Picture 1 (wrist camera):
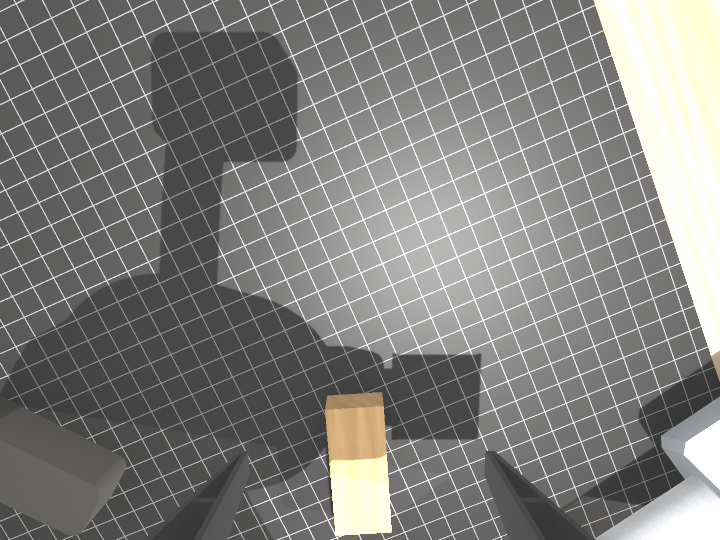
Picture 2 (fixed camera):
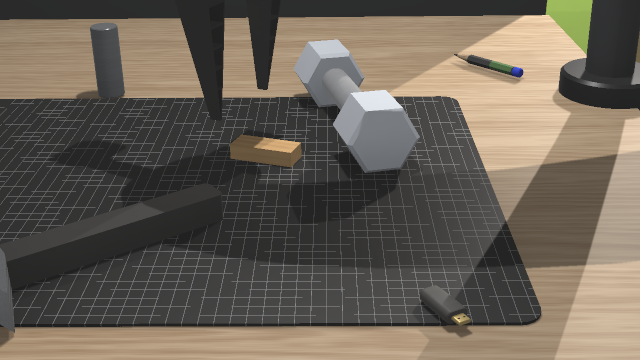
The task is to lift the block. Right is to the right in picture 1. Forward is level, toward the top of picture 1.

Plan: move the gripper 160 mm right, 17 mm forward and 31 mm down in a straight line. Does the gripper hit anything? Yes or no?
Yes
